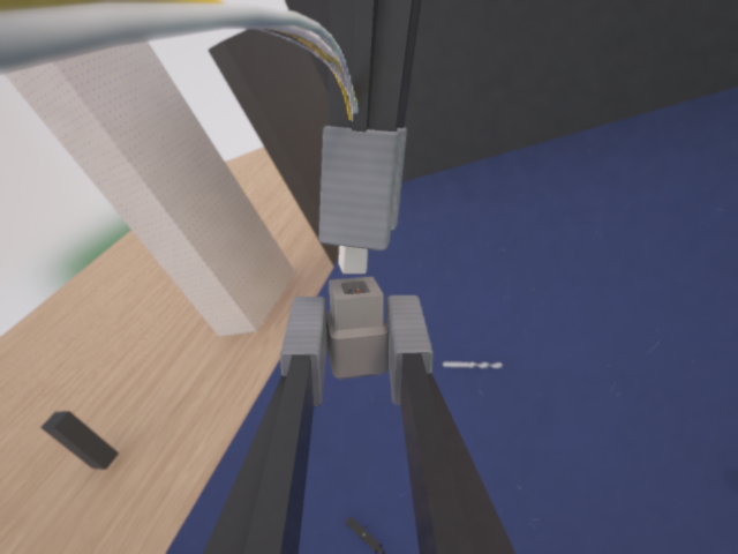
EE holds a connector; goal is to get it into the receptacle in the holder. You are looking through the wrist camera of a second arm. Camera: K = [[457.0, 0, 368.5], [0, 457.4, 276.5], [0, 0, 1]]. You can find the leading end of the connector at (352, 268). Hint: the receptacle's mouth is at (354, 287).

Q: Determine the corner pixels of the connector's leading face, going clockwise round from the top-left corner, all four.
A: (338, 263), (360, 263), (366, 273), (342, 273)
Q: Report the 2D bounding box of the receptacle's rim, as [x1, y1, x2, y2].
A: [339, 280, 370, 294]
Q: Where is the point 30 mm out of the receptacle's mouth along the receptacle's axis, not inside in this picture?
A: (351, 176)
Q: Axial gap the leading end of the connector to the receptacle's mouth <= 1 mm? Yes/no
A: no
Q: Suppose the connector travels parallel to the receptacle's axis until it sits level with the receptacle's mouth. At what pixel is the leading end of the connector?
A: (352, 282)
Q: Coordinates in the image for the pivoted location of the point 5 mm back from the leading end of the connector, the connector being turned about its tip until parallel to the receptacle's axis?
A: (351, 251)
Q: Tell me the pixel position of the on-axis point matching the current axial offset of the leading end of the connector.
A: (354, 273)
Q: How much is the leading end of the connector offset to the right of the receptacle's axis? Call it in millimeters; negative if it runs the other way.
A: -0.6
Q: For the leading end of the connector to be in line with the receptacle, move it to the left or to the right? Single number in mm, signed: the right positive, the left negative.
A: 0.6
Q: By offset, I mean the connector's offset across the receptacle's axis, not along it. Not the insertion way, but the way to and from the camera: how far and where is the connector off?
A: 3.9 mm too far from the camera
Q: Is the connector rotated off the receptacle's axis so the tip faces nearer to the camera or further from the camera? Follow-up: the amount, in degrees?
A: 1° further
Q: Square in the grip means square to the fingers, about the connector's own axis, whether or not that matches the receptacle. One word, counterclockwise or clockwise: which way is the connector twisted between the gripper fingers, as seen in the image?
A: counterclockwise
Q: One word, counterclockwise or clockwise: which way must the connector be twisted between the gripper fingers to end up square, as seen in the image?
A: clockwise
